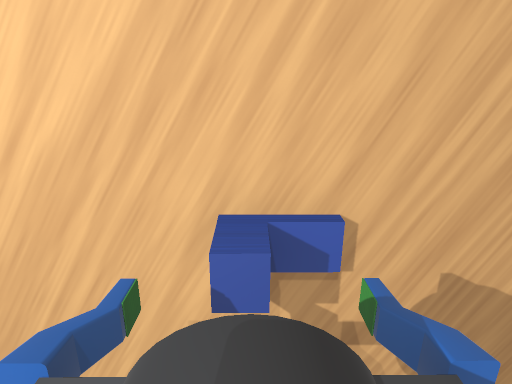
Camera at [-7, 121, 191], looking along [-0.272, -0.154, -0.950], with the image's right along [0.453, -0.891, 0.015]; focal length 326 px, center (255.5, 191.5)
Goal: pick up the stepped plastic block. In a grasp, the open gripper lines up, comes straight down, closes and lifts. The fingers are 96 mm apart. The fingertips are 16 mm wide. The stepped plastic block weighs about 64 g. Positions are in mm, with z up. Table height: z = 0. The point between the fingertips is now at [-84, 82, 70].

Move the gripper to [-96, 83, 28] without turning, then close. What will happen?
It's held firmly, and lifts cleanly.

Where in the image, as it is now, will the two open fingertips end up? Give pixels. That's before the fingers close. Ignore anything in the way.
[155, 264] and [325, 263]

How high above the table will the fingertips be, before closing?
28 mm

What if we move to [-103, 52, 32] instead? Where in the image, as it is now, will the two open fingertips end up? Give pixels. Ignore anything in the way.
[199, 298] and [365, 298]

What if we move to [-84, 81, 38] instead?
[162, 258] and [343, 258]
